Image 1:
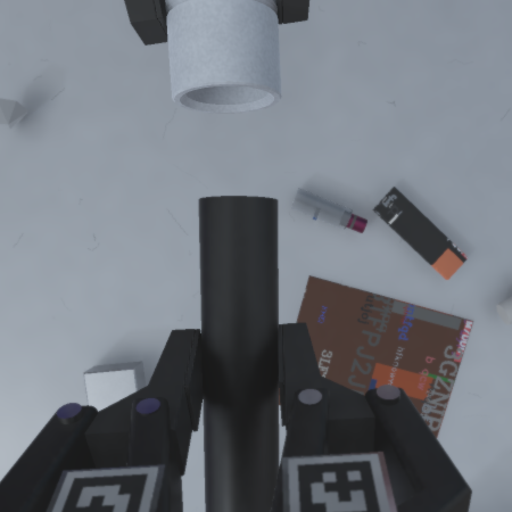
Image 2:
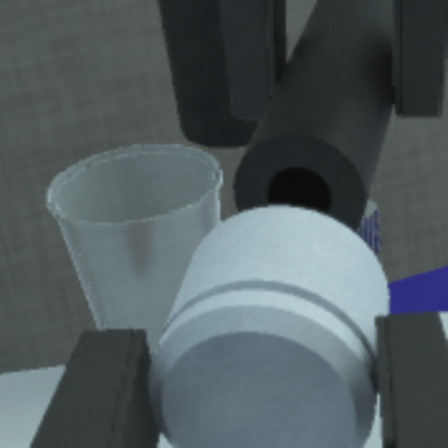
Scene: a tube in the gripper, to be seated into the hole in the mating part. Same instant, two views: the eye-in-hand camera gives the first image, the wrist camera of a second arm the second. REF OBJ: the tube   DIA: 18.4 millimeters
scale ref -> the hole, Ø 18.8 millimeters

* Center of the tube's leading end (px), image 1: (238, 200)
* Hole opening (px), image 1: (227, 100)
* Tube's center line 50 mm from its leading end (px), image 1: (241, 409)
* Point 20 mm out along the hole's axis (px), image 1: (232, 189)
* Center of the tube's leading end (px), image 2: (299, 196)
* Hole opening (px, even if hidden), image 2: (288, 295)
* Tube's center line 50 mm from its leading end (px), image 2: (350, 59)
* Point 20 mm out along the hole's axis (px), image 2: (307, 218)
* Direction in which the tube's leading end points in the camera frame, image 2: [-0.12, 0.59, -0.80]
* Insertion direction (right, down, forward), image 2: [-0.07, 0.59, -0.81]
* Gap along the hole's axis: 22.8 mm
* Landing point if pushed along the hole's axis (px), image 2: (275, 282)
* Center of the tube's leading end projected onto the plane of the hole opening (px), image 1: (232, 97)
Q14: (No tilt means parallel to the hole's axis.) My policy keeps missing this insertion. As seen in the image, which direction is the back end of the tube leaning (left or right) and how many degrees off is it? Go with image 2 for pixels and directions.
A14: Right, 2.4 degrees
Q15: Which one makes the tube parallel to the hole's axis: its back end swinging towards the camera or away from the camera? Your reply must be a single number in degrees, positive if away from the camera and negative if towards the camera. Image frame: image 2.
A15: +0.9
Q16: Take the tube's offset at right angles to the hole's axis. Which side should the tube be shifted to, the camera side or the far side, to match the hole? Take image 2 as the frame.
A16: The far side, 1.3 mm.
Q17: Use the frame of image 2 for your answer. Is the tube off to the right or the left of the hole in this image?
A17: The left
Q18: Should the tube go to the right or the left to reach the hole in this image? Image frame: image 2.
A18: The right
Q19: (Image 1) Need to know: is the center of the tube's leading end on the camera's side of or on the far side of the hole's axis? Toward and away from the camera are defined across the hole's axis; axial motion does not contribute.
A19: Camera's side
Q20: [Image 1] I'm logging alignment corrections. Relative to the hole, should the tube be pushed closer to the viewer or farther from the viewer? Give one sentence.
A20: It should be pushed farther from the viewer.
